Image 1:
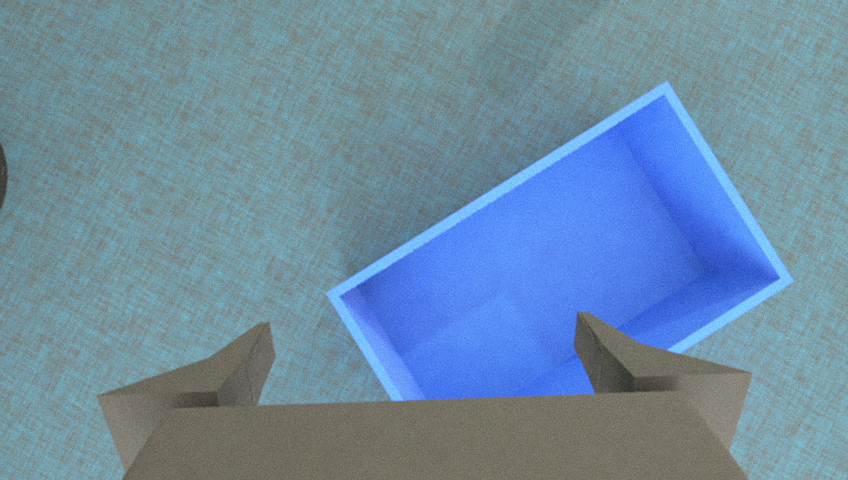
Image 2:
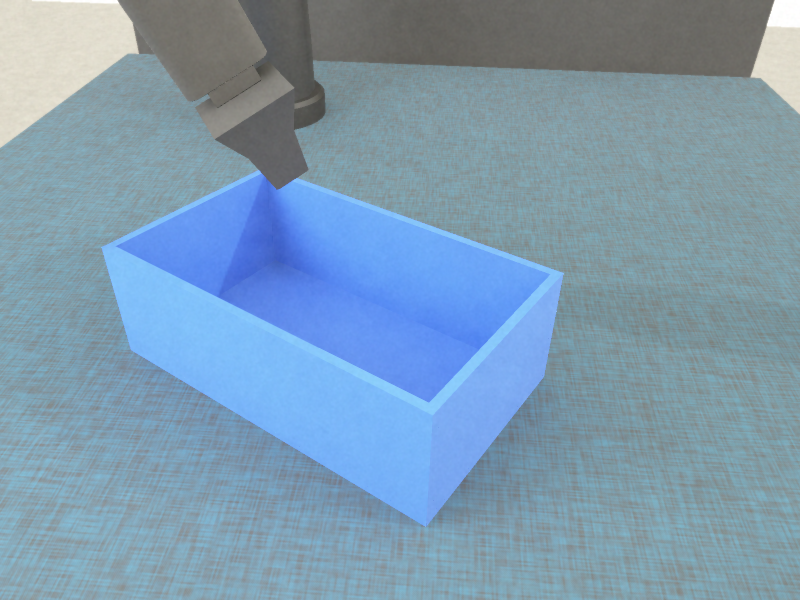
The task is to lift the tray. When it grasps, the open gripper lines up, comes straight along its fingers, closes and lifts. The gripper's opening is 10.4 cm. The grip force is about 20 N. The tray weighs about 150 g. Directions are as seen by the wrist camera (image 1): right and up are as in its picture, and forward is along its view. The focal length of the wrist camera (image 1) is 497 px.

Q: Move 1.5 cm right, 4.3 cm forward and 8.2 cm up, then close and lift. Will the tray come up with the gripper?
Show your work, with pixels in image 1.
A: Open fingertips: (337, 129) and (578, 121)
Their height above the table: 5.4 cm
Way in: a finger hits the tray at (582, 141).
Answer: No.
